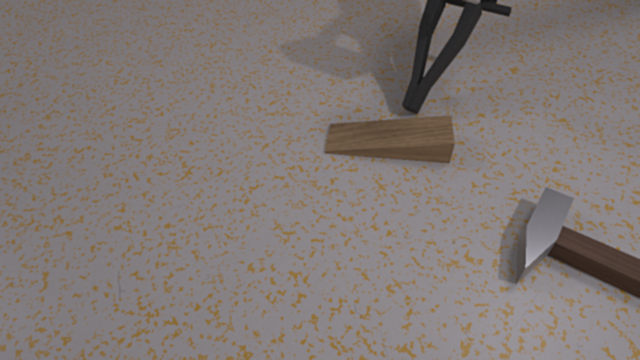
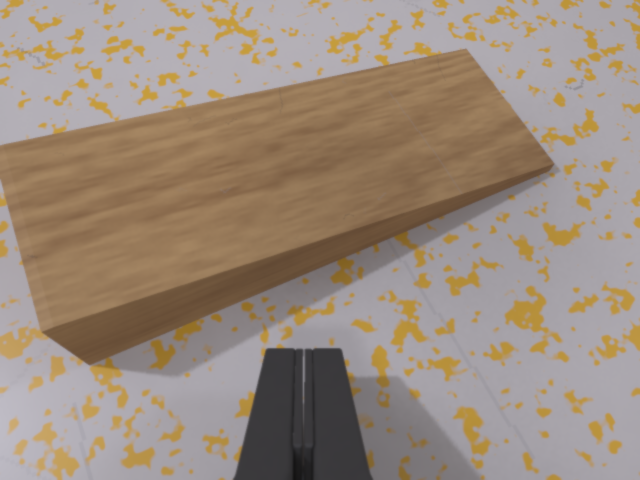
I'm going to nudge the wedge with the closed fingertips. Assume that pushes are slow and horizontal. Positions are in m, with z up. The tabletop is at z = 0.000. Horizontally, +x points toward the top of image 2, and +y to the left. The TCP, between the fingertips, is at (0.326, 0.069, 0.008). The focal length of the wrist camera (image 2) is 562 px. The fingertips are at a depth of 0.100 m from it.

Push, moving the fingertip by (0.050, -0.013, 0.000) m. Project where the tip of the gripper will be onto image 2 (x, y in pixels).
(364, 160)

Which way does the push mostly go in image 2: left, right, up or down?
up

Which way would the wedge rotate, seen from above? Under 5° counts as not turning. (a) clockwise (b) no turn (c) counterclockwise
c

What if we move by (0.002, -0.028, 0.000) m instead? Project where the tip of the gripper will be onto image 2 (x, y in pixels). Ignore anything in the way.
(460, 382)

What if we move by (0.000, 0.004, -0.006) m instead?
(282, 399)
